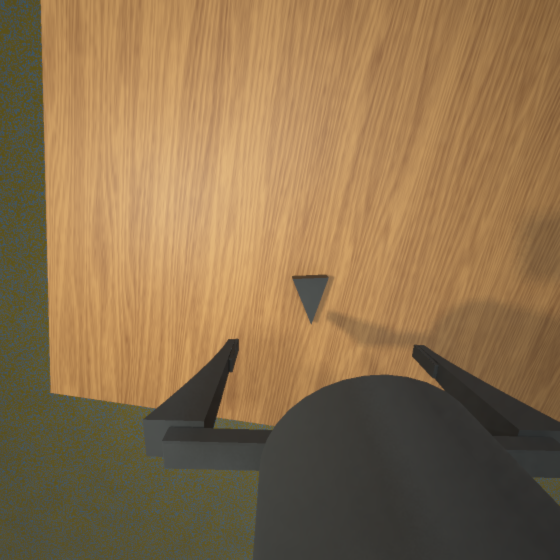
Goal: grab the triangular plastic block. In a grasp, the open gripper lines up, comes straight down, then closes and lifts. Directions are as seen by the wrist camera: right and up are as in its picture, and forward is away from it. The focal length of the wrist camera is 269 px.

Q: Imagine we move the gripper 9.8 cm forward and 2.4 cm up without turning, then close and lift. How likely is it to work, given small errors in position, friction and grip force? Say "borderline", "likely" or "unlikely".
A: unlikely

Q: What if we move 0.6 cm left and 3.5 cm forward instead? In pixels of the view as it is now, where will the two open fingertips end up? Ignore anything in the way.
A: (237, 331) and (376, 336)

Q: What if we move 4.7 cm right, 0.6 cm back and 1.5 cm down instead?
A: (330, 376) and (509, 381)

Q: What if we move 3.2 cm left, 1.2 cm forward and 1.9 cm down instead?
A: (187, 373) and (347, 377)
